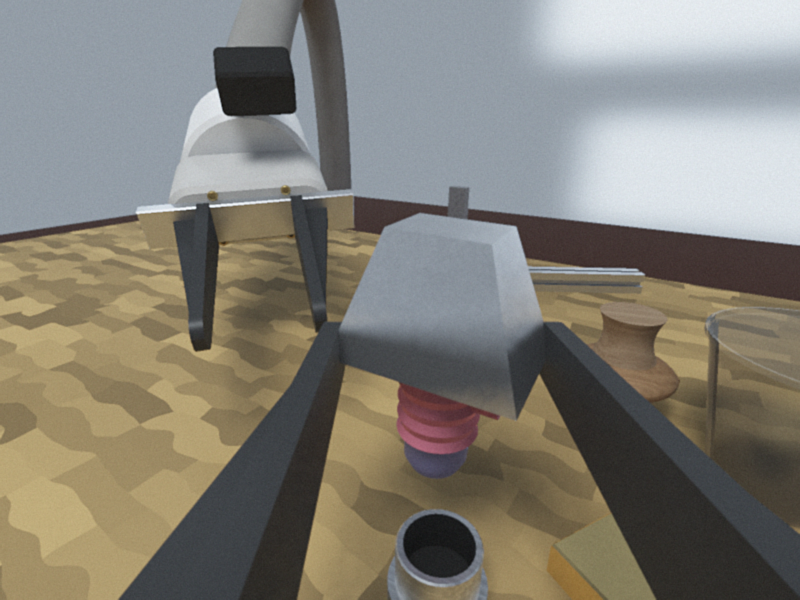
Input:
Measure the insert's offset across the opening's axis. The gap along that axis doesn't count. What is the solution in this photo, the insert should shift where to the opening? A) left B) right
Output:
B

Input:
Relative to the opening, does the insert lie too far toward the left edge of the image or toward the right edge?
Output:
It lies too far toward the left edge.

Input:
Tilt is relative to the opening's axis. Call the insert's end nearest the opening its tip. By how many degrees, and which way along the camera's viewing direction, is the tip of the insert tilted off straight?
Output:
1.7° away from the camera

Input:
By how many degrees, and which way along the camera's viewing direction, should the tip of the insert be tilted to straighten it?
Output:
1.7° toward the camera

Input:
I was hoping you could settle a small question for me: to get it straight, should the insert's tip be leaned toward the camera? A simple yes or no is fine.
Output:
Yes

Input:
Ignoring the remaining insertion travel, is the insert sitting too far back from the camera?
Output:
Yes.
